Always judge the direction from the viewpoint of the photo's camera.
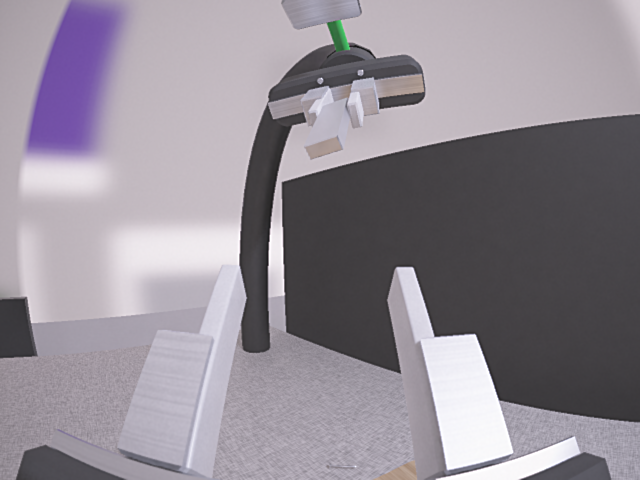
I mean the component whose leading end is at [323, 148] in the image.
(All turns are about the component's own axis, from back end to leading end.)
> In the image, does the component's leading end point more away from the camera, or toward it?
Toward
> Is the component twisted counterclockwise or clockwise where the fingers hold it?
Counterclockwise
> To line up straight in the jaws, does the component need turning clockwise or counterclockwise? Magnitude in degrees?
8° clockwise
